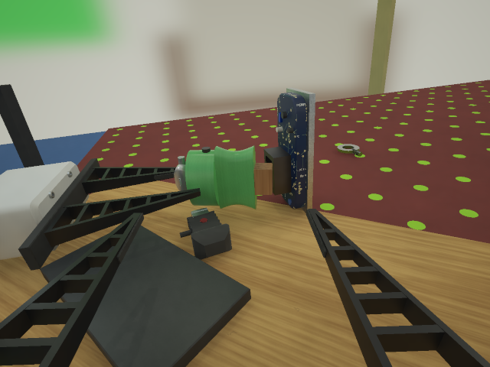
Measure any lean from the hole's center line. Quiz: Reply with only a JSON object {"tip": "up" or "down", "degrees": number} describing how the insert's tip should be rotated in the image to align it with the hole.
{"tip": "up", "degrees": 10.5}
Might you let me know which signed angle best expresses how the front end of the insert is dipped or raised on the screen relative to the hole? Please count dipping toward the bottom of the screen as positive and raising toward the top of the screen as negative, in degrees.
+10.5°
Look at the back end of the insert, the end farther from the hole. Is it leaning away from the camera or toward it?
Away
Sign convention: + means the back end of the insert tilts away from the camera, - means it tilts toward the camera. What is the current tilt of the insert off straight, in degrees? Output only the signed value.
+19.0
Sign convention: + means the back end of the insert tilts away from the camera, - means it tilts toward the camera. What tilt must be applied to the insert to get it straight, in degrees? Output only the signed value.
-19.0
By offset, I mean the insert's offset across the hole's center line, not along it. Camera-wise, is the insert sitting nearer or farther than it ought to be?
nearer
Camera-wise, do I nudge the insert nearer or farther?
farther
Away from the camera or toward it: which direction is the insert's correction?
Away from the camera.
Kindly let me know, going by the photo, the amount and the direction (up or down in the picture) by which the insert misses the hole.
Down, 6 mm
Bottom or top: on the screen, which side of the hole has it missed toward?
bottom
